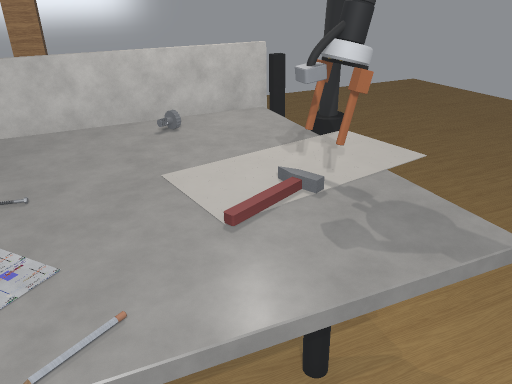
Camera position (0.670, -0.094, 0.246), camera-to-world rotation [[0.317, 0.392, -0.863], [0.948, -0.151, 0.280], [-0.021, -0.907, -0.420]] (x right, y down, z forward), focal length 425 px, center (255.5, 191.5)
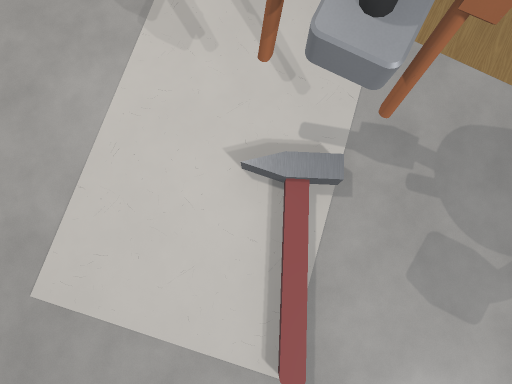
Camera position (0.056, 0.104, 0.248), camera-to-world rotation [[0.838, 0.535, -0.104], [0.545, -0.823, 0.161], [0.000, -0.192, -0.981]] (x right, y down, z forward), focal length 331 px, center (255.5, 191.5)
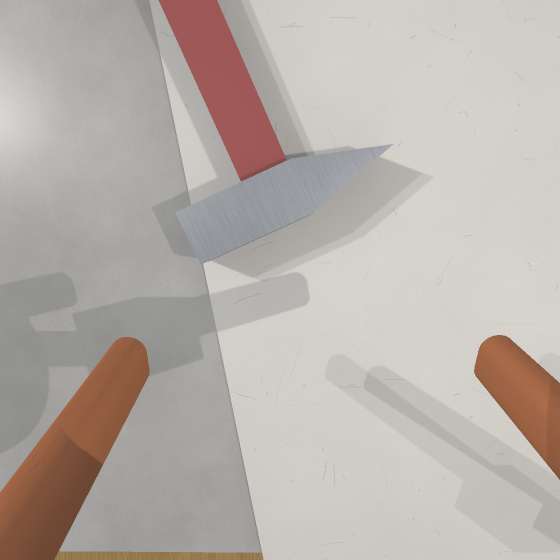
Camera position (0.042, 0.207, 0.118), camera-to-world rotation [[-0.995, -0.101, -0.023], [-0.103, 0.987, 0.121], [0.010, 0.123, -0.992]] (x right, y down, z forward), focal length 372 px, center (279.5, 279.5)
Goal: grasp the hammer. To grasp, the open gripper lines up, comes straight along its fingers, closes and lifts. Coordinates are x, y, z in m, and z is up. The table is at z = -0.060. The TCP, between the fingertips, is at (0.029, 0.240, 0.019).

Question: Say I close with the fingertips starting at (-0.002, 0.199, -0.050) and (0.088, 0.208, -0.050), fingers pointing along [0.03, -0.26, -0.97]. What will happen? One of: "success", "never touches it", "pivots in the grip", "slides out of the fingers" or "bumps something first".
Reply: slides out of the fingers
